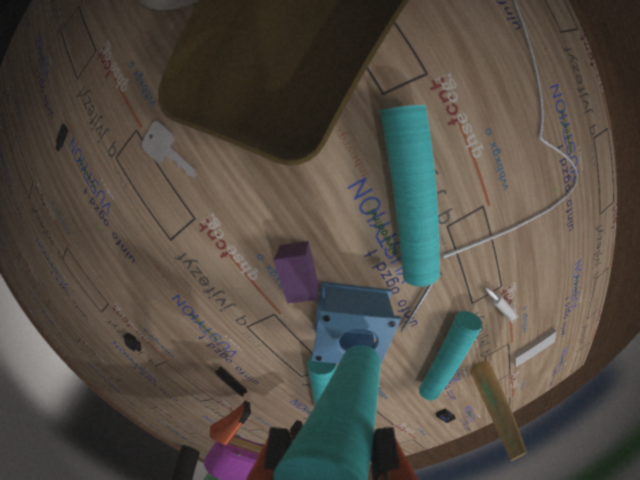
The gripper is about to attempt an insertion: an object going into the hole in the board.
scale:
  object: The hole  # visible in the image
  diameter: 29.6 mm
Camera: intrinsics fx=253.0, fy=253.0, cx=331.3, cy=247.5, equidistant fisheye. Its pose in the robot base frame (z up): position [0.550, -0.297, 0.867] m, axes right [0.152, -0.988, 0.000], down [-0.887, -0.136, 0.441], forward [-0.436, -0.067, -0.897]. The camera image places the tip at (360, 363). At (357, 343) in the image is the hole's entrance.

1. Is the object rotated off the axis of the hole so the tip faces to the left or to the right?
Right

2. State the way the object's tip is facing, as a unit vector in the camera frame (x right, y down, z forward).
[0.21, 0.09, 0.97]

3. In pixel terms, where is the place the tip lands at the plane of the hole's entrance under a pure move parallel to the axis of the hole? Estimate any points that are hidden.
(358, 345)

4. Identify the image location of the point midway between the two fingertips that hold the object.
(331, 438)

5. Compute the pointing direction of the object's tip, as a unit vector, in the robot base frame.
[-0.47, -0.28, -0.83]

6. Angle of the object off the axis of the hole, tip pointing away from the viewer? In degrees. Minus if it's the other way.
33

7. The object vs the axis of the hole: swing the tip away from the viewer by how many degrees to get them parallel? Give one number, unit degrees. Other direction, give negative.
-33

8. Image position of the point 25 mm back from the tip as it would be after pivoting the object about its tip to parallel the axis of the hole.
(363, 391)

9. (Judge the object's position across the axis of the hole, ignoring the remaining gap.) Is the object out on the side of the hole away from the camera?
Yes

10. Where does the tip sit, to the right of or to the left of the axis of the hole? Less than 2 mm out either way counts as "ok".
ok

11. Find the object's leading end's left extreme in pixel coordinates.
(341, 364)

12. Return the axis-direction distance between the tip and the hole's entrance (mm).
18.4

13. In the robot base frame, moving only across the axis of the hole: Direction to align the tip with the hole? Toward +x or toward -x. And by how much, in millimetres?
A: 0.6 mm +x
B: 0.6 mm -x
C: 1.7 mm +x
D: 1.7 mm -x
C

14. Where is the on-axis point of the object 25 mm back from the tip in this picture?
(356, 376)

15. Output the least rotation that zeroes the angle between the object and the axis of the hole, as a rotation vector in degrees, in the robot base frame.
[17, -29, 0]

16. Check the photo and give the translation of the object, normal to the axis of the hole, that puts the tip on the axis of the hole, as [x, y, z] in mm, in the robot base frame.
[1.7, 1.2, 0.0]
